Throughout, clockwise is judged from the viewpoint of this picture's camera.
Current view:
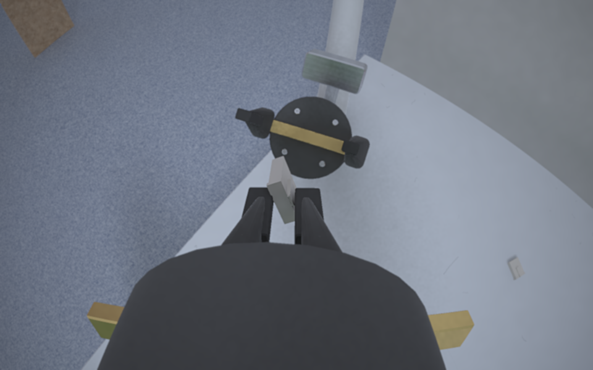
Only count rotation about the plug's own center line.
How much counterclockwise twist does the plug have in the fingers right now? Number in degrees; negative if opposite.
21
